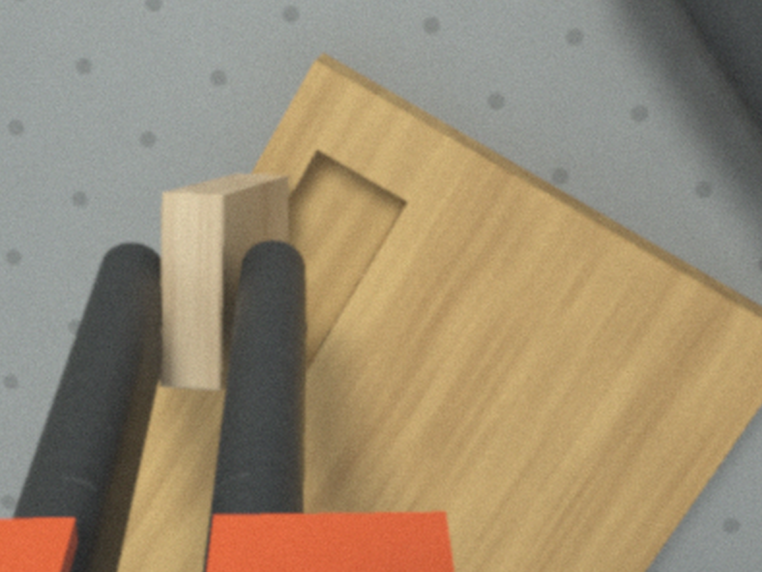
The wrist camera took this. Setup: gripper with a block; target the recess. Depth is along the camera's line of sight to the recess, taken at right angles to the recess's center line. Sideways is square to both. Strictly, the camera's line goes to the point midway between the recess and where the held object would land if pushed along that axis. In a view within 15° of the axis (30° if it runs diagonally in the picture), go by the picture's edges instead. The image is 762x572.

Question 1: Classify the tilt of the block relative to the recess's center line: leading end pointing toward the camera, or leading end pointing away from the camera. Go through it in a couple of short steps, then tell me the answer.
Leading end at x=262, y=255
30 mm back along its center line: x=191, y=291
If it were straight, that would be at x=214, y=330
The difference has a component of 22.1 px toward the camera
At about 8.78 px/mm, that's 22.1 / 8.78 = 2.5 mm
Its tail end leans asin(2.5 / 30) = 5° that way, so its leading end points away from the camera
Answer: away
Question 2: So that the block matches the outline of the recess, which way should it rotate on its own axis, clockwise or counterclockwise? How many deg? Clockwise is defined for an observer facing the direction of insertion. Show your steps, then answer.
Across its leading end, its midline runs from x=260, y=335 to x=263, y=174
Matched to the recess, that would run from x=222, y=323 to x=302, y=186
So it's rolled about 30° counterclockwise
Answer: 30° clockwise
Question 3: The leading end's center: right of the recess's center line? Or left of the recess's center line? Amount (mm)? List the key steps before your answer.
Leading end at x=262, y=255, recess at x=310, y=264
Gap along the axis ≈ 3.5 mm
Pushed straight in, it lands at x=266, y=248
Its miss has a component of 46.5 px left
Scale that way ≈ 7.6 px/mm
Offset = 46.5 / 7.6 = 6.1 mm
Answer: 6.1 mm left
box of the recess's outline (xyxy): [216, 149, 408, 375]
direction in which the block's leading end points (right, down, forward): [0.19, -0.05, 0.98]
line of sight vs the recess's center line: 18°
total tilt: 9°
